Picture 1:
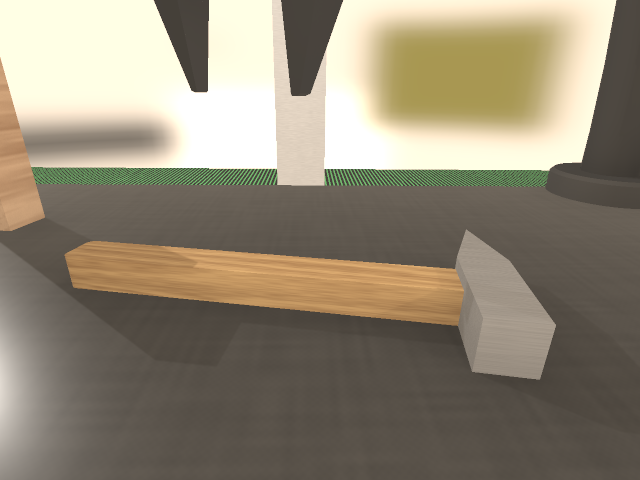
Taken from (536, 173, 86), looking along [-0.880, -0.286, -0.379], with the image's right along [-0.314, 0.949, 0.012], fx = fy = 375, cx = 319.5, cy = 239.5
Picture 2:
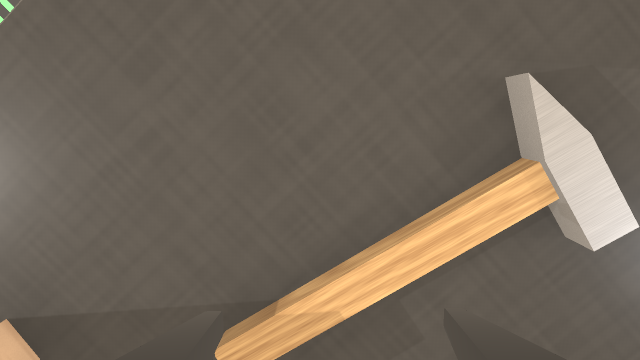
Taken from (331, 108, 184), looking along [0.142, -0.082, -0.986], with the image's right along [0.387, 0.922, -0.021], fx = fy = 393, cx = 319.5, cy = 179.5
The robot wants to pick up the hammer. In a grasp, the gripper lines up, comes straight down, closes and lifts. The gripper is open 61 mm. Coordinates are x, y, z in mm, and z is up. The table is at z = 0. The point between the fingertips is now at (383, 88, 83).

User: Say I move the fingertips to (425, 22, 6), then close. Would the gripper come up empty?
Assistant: Yes

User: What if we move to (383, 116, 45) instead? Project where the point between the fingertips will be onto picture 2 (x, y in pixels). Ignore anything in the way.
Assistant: (404, 238)

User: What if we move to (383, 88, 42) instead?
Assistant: (331, 263)

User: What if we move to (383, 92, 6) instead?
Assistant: (339, 231)

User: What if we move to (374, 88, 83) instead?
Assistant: (321, 292)

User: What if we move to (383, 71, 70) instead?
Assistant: (282, 316)

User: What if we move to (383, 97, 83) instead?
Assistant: (363, 306)

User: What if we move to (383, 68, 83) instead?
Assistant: (269, 342)

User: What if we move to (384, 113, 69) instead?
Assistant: (411, 268)
